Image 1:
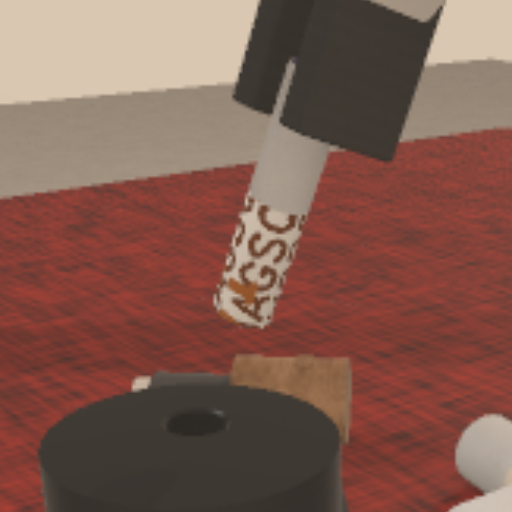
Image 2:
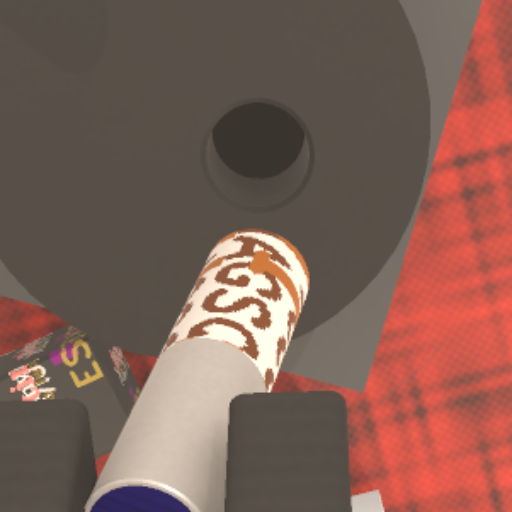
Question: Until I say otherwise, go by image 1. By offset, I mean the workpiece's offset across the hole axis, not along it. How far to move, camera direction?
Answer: 2.7 mm toward the camera.

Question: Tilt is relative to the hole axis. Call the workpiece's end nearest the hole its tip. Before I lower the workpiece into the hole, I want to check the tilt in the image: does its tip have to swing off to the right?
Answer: Yes

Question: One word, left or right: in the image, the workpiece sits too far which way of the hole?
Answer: right

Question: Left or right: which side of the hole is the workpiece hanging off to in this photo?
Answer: right

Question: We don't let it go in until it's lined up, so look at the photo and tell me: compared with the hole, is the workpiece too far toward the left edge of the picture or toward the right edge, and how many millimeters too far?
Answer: Toward the right edge, 8.8 mm

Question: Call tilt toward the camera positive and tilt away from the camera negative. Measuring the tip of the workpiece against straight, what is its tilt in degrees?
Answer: -7°
